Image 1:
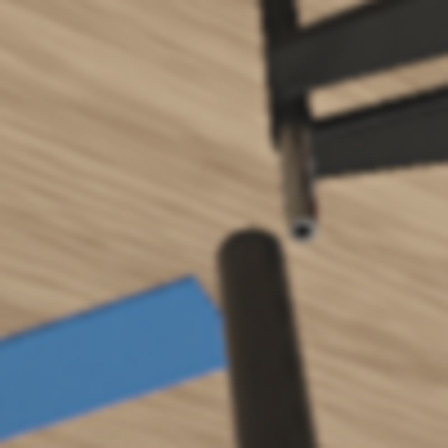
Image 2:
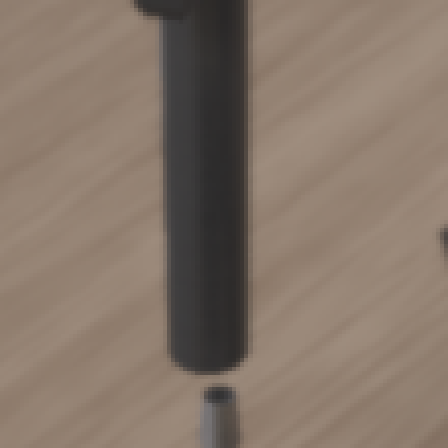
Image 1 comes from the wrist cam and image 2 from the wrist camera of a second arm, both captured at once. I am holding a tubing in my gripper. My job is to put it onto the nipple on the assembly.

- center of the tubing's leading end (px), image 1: [250, 256]
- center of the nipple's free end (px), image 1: [303, 231]
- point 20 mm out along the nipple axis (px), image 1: [315, 338]
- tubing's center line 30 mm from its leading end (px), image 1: [274, 427]
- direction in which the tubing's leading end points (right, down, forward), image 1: [-0.12, -0.34, 0.93]
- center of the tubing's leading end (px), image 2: [208, 350]
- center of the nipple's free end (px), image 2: [219, 394]
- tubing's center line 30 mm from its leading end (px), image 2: [205, 71]
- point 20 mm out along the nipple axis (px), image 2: [219, 203]
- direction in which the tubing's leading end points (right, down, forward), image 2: [0.01, 0.91, 0.42]
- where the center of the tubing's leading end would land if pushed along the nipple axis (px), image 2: [208, 353]
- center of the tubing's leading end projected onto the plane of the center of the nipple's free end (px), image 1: [250, 255]

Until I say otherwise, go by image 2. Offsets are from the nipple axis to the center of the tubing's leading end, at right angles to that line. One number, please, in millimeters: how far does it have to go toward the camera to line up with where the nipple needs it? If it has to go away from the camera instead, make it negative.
+7 mm

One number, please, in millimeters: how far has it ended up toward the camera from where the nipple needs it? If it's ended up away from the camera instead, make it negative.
-7 mm

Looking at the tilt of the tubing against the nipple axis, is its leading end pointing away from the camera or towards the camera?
away

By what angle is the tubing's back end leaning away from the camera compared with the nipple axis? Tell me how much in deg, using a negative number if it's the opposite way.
-3

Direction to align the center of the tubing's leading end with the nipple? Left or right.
right
